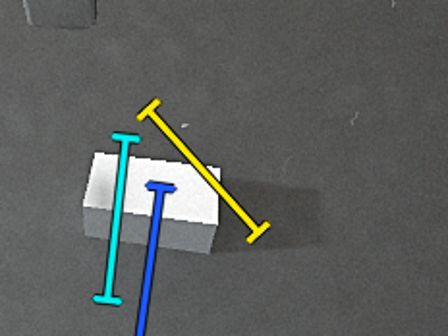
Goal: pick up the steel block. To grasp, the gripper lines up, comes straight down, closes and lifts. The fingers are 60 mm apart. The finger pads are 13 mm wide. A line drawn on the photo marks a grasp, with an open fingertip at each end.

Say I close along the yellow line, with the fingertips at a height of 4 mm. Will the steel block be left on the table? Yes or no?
Yes
